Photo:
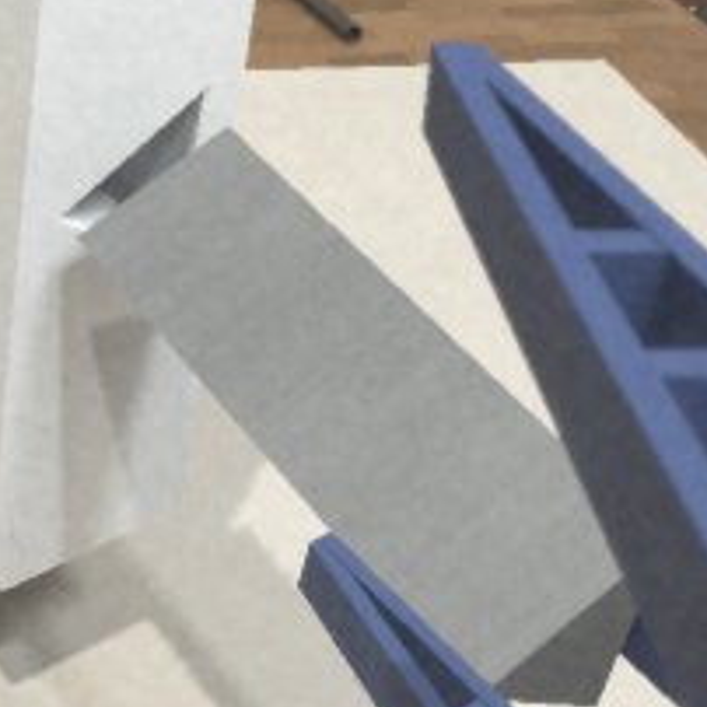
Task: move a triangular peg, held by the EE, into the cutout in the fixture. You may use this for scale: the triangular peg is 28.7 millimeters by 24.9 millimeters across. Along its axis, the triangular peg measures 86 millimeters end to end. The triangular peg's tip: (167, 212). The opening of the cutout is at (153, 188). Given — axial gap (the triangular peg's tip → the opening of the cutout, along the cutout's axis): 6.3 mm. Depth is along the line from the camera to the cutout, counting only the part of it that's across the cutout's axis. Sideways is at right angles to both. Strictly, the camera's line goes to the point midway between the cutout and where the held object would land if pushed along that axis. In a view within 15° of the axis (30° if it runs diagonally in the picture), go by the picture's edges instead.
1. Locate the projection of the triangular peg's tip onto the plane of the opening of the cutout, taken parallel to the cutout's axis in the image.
(141, 192)
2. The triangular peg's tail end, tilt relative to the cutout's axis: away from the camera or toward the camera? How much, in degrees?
0°
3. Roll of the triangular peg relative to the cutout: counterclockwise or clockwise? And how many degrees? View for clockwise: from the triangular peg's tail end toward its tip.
0°
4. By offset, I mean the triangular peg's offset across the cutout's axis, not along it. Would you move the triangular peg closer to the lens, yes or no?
No
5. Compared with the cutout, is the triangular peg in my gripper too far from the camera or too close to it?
It's too close to the camera.
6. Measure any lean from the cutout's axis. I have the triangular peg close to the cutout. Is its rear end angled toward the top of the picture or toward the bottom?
Bottom
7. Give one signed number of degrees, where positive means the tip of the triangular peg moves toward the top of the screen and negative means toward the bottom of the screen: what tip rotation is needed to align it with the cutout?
-7
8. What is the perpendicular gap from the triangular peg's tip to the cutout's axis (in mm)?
2 mm
